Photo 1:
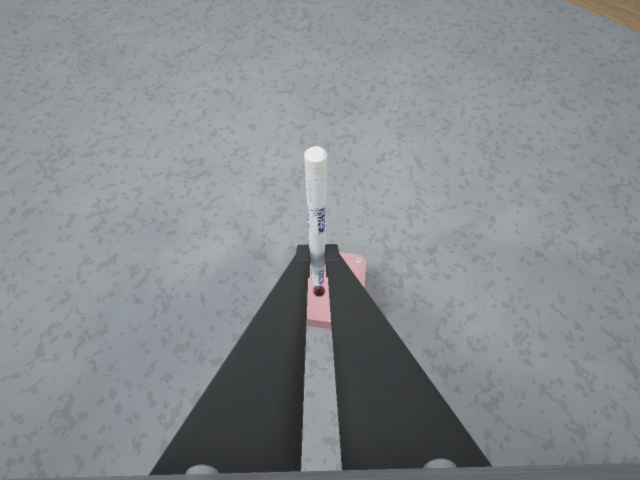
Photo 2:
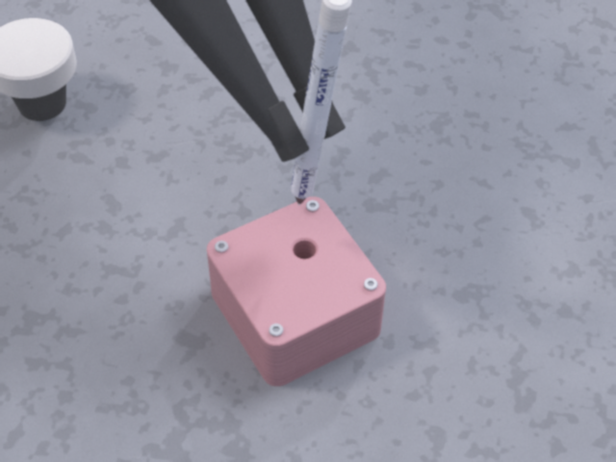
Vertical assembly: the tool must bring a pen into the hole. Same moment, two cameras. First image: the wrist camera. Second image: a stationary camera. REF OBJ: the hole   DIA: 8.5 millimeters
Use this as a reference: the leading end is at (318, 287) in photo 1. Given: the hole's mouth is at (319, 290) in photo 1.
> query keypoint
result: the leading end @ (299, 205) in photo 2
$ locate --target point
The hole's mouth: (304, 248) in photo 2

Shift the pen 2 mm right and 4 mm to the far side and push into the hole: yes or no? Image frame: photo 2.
No. That move goes the wrong way. Swing the pen's top 5.5° left and 7.1° to the far side, pivoting on its leading end. Move the pen 2 mm right and 4 mm to the near side. Then push it straight in.
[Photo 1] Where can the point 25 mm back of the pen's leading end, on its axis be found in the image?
(317, 268)
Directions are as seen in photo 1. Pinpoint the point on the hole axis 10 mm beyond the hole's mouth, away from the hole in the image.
(319, 286)
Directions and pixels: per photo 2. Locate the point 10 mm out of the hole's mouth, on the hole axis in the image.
(304, 231)
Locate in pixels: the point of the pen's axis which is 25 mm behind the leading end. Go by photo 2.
(306, 165)
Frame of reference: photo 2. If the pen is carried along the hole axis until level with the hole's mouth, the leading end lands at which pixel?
(299, 240)
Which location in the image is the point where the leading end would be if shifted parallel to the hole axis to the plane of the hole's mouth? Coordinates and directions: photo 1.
(318, 296)
